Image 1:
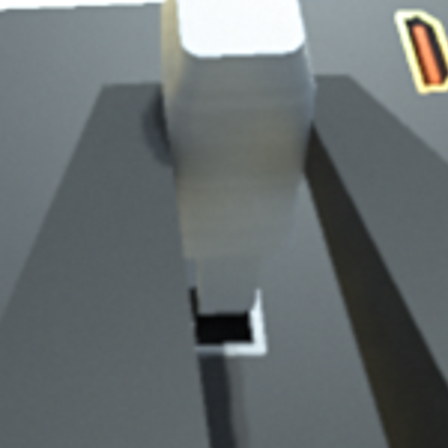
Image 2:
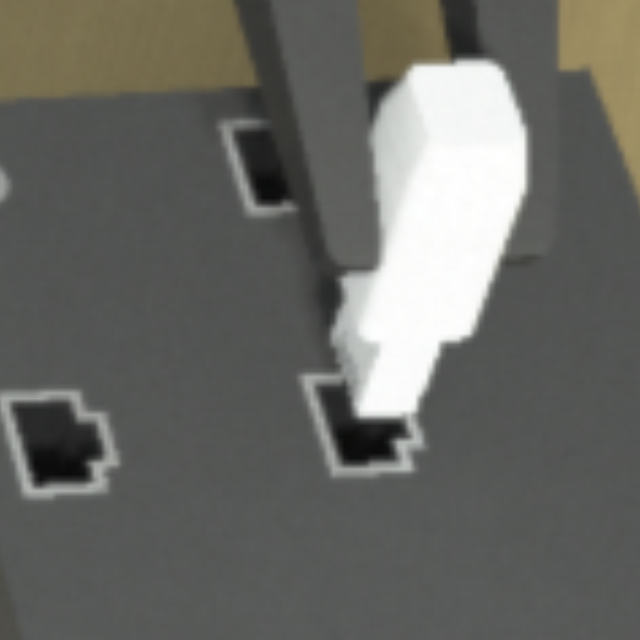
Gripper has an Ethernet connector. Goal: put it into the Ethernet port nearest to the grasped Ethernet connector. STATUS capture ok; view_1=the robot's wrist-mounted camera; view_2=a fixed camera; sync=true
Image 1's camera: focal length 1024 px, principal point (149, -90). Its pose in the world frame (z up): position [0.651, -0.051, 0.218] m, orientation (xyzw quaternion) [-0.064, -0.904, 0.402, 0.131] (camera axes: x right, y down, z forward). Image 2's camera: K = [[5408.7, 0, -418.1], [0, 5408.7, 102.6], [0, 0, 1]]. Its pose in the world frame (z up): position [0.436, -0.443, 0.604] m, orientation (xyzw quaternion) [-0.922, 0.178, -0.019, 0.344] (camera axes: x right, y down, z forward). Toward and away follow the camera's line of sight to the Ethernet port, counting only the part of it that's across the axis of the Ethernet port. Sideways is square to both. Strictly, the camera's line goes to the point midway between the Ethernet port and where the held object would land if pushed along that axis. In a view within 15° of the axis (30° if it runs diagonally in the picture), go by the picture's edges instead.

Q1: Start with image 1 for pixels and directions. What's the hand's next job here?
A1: It's lined up and straight, so guide it straight in.
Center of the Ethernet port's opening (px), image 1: (220, 298)
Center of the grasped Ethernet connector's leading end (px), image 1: (222, 267)
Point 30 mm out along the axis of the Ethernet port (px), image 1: (228, 158)
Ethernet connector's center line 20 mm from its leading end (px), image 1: (227, 171)
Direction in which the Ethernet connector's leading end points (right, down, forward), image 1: [0.02, 0.75, 0.66]
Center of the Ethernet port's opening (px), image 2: (356, 422)
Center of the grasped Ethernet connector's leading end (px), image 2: (371, 376)
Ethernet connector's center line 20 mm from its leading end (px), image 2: (411, 263)
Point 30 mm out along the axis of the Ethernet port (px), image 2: (415, 254)
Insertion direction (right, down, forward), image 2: [-0.11, 0.67, 0.74]
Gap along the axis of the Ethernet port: 8.1 mm
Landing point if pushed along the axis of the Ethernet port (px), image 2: (356, 420)
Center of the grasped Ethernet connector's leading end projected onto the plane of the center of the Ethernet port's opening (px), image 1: (220, 300)
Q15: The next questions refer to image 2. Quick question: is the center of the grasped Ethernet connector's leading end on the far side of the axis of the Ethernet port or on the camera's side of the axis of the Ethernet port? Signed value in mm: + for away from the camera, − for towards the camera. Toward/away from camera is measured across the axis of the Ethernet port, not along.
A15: +0.3
